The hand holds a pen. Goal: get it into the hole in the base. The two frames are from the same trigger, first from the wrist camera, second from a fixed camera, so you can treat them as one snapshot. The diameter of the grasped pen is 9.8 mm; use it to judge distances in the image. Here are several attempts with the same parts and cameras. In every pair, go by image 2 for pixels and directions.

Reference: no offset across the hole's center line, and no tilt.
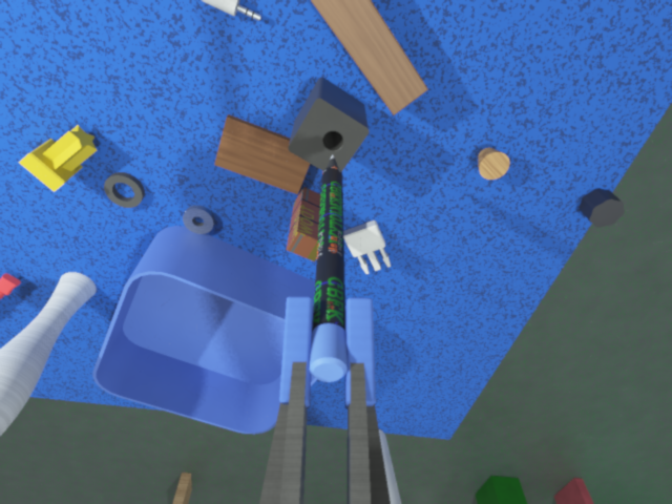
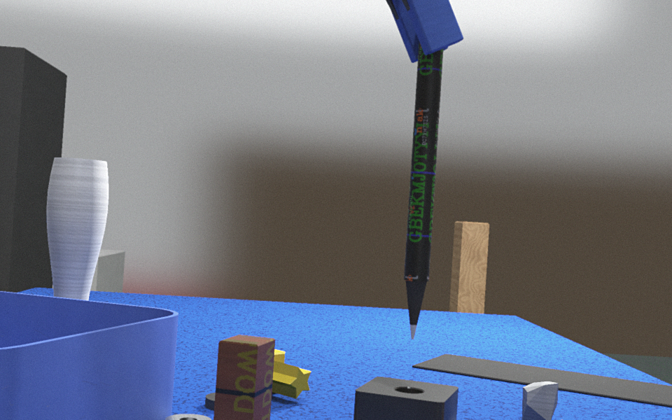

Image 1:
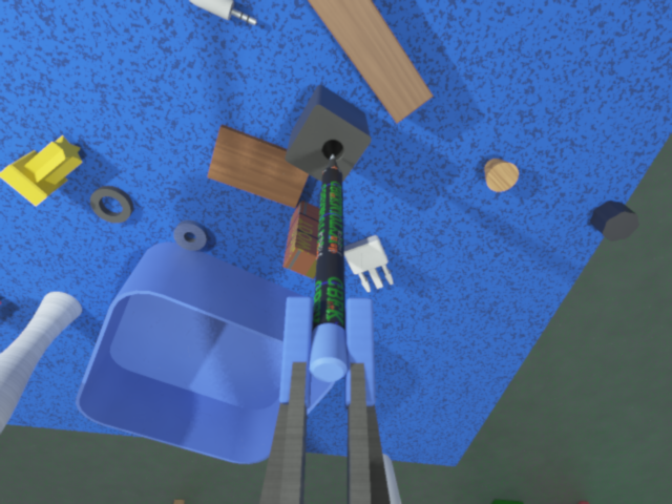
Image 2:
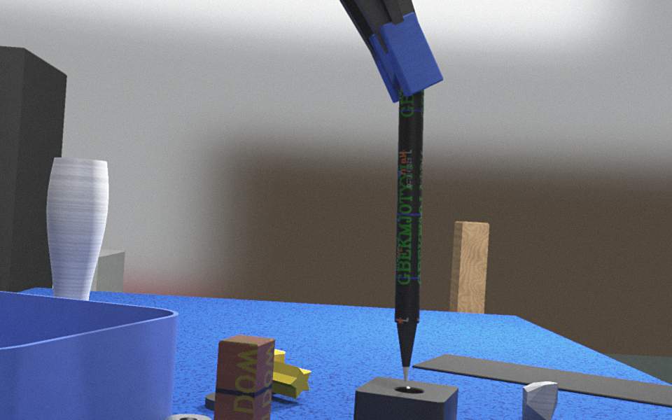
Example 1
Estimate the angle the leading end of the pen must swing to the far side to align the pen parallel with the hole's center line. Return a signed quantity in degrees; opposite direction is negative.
0
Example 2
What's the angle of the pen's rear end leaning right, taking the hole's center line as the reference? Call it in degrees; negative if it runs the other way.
-2
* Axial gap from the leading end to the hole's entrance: 3 mm

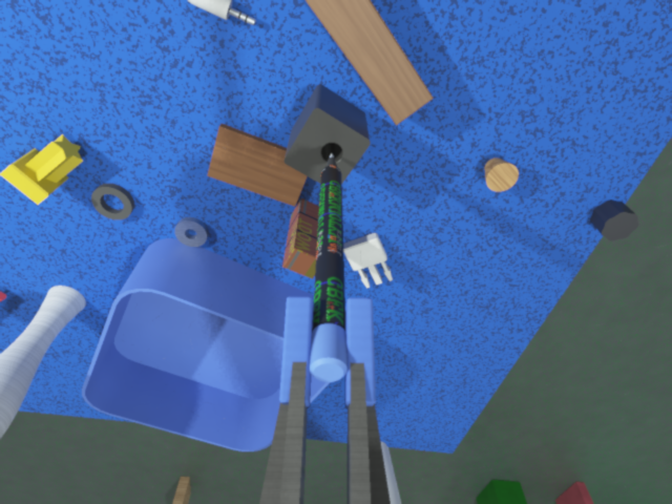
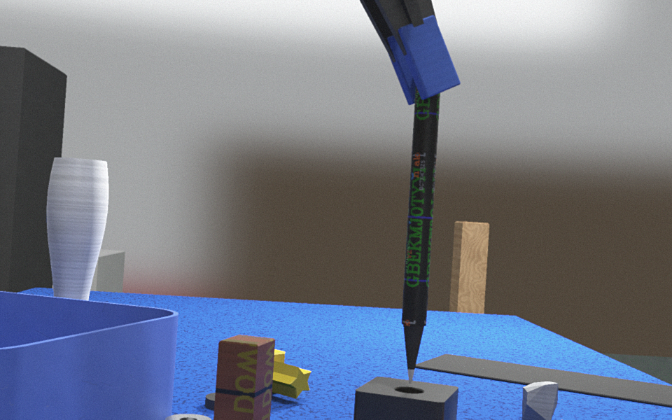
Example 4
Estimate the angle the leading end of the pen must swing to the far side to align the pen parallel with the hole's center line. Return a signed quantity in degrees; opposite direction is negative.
0
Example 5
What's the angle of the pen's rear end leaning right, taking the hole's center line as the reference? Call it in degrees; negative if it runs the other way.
0
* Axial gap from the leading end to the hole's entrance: 3 mm

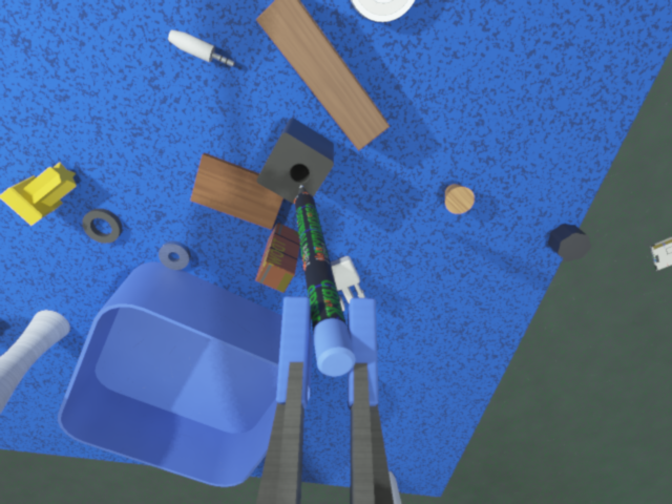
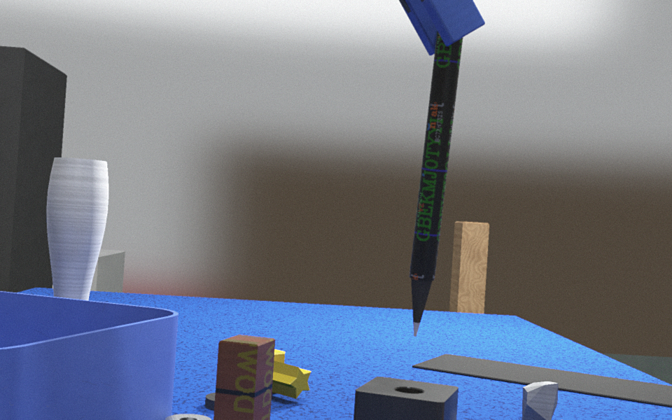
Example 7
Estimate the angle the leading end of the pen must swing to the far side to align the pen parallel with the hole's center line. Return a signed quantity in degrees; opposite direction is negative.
-7
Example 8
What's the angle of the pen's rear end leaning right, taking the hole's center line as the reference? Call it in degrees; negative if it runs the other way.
3
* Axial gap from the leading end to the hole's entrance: 22 mm

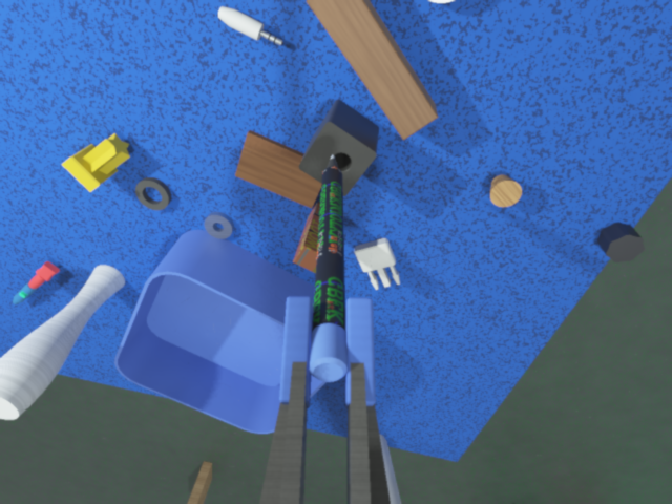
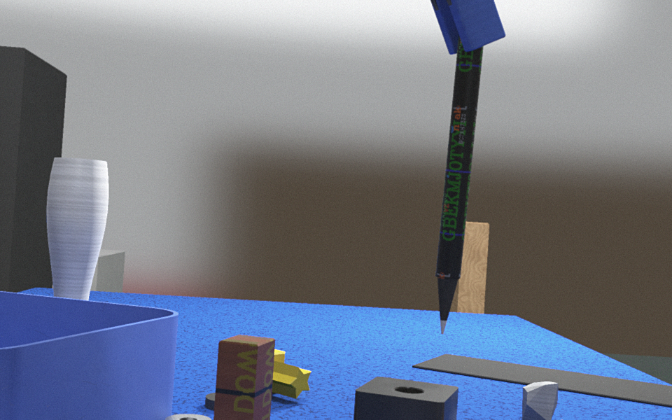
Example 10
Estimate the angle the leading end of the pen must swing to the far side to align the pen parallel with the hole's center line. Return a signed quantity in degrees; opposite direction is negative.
-7
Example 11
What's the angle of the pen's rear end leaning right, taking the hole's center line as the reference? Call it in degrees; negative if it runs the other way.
2
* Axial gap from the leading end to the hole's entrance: 22 mm

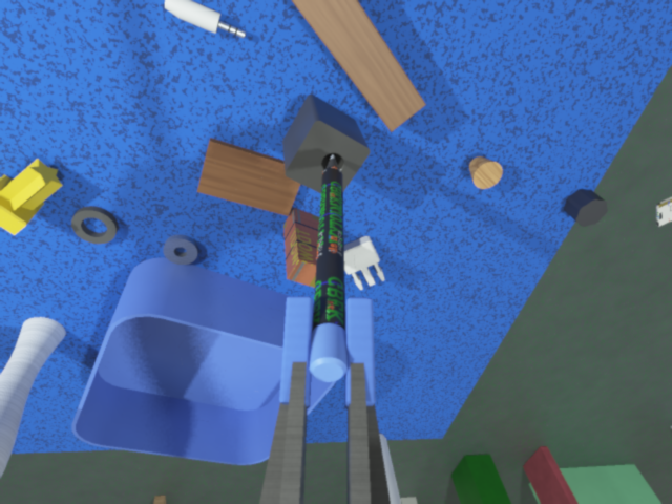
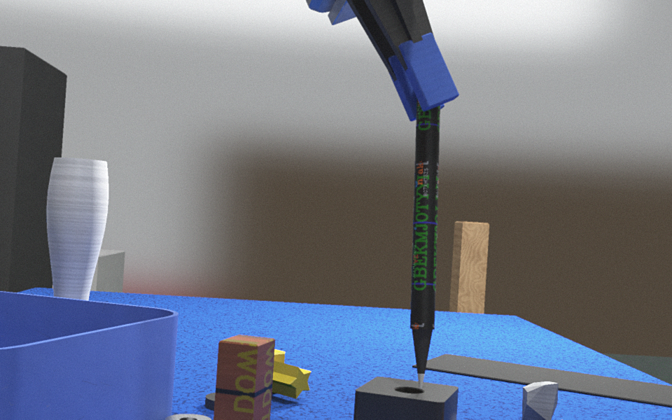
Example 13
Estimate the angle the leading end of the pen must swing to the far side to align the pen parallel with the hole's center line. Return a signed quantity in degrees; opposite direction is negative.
8
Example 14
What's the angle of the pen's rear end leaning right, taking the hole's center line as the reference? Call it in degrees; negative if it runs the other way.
-2
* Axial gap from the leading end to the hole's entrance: 1 mm
